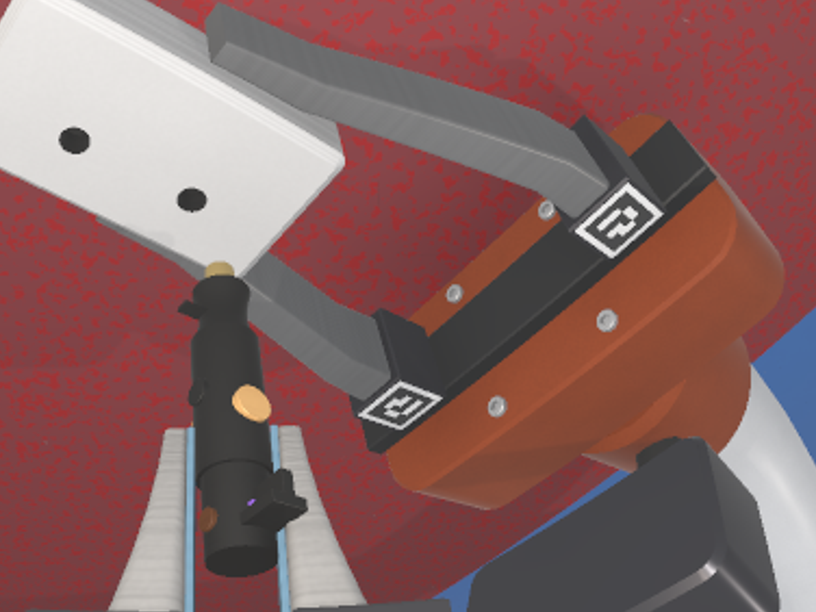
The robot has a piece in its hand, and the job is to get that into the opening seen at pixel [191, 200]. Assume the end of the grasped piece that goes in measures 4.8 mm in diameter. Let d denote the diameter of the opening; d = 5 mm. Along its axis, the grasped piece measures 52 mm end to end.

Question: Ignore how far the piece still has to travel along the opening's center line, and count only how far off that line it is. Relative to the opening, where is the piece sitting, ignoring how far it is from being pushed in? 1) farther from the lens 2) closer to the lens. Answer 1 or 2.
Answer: 1
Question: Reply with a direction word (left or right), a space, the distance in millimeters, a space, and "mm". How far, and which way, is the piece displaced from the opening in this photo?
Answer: right 4.5 mm
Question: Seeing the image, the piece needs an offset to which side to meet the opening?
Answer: The left
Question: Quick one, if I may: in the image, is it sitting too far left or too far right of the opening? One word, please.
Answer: right
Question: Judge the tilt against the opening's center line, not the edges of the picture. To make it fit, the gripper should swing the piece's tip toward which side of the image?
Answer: Right
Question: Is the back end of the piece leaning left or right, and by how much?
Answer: Right, 2°
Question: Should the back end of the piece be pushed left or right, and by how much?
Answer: Left, 2°
